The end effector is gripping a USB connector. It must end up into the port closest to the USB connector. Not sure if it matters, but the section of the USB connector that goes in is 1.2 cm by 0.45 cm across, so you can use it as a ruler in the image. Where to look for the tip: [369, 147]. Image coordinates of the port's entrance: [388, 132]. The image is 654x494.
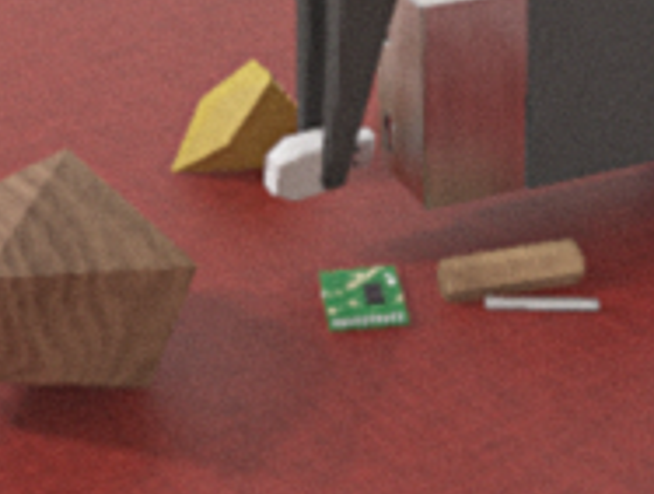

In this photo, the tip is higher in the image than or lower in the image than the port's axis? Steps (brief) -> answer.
Tip at [369, 147], port at [388, 132]
Gap along the axis ≈ 6.4 mm
Pushed straight in, it lands at [389, 143]
Its miss has a component of 10.3 px down in the image
Scale that way ≈ 3.32 px/mm
Offset = 10.3 / 3.32 = 3.1 mm
=> Lower
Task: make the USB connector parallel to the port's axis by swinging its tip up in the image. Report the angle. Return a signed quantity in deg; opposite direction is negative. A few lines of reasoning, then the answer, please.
Tip at [369, 147]
30 mm back along its center line: [280, 172]
If it were straight, that would be at [274, 166]
The difference has a component of 6.8 px down in the image
At about 3.43 px/mm, that's 6.8 / 3.43 = 2.0 mm
Its tail end leans asin(2.0 / 30) = 4° that way, so its tip points up in the image
=> -4
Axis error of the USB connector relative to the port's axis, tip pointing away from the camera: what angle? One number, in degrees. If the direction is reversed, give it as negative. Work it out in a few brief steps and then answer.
If it were straight, the USB connector would be seen about 70° from end-on
It's seen about 62° from end-on
Its tail end leans 70 - 62 = 8° toward the camera, so its tip points away from the camera
=> +8
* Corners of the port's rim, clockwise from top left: [385, 111], [391, 117], [392, 154], [386, 148]
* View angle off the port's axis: 69°
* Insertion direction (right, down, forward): [0.86, -0.22, 0.46]
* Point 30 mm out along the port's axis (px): [294, 151]
